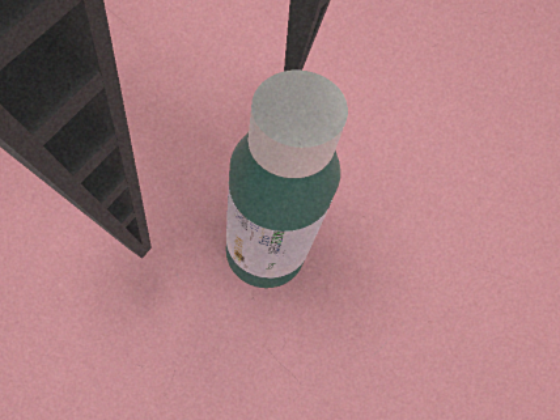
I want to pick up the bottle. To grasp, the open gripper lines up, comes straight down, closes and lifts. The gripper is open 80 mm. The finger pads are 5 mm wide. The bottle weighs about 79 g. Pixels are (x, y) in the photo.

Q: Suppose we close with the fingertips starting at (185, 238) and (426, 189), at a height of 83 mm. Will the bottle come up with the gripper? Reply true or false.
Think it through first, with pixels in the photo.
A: Way in: clear.
Between the pads: nothing. They close 5 mm to the side of it.
Answer: false
